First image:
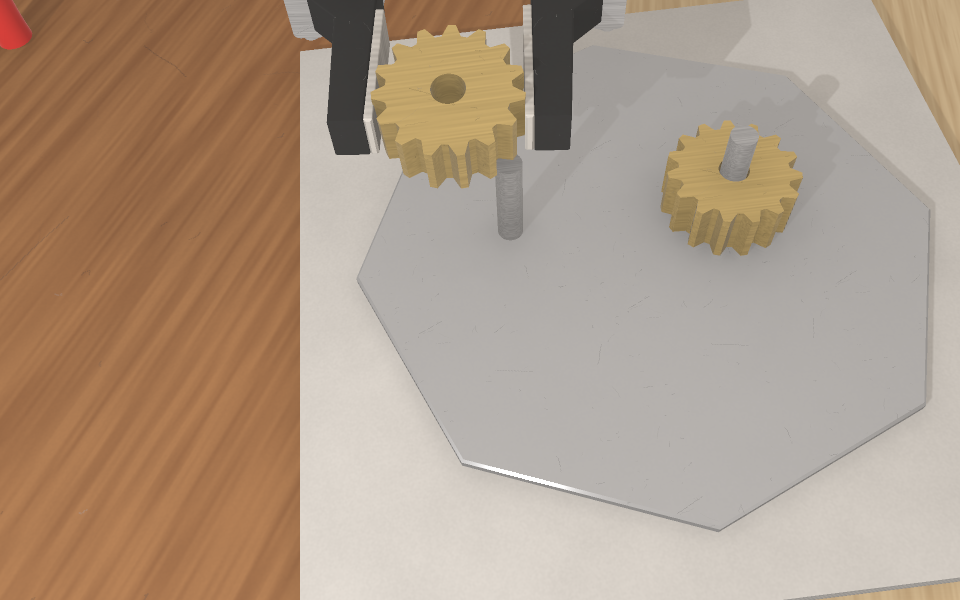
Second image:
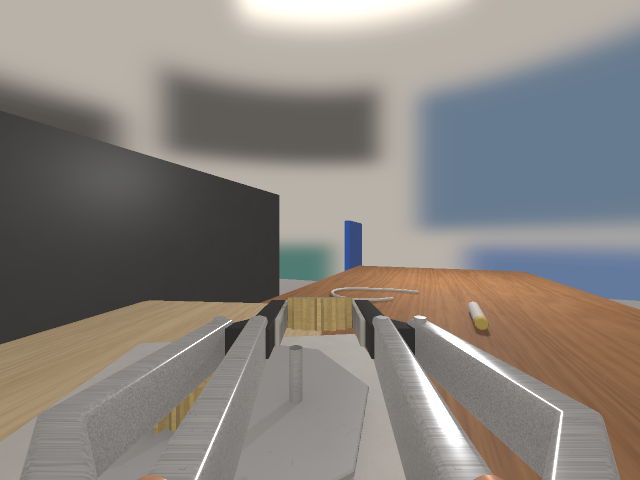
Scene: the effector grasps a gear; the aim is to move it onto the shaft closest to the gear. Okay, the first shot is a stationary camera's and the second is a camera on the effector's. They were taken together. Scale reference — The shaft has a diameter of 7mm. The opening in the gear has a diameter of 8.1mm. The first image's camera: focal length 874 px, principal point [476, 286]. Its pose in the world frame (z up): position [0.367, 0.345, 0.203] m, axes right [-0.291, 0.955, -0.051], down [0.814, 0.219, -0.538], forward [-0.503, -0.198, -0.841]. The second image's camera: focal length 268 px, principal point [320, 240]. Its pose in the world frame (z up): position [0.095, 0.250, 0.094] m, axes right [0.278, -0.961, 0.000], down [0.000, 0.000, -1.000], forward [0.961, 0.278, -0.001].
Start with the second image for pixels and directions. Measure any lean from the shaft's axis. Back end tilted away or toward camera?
away

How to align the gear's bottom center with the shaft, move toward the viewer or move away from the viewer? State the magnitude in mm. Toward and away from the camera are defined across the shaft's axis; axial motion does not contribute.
away, 2.7 mm

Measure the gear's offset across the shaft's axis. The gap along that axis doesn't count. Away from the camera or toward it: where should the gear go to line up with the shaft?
Away from it

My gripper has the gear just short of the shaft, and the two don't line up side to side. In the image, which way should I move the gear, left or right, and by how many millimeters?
Left, 13.0 mm
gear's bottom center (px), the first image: [453, 124]
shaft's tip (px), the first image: [508, 163]
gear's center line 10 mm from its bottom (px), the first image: [449, 101]
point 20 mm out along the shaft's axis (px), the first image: [506, 106]
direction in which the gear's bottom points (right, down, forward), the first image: [0.05, 0.37, 0.93]
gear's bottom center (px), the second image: [320, 326]
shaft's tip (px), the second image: [295, 347]
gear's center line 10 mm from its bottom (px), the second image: [320, 306]
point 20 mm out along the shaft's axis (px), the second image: [295, 310]
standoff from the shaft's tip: 12.0 mm
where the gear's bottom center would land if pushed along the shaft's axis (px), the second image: [320, 349]
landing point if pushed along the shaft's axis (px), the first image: [456, 157]

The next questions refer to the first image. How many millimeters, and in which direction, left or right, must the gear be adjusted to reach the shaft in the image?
12.9 mm, right

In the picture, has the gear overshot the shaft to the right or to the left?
It has overshot to the left.
